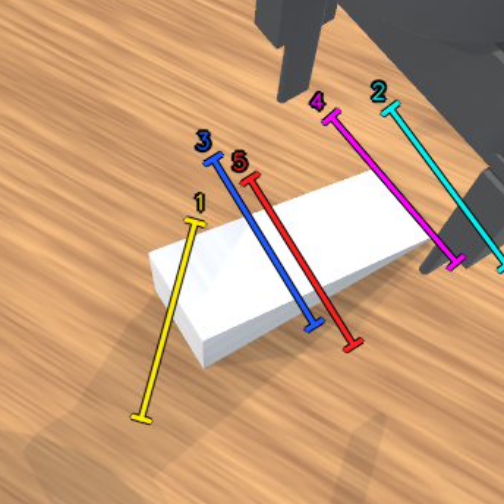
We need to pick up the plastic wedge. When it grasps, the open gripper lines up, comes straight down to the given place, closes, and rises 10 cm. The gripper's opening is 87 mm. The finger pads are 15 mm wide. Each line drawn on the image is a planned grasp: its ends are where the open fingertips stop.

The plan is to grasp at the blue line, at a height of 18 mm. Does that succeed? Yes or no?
Yes
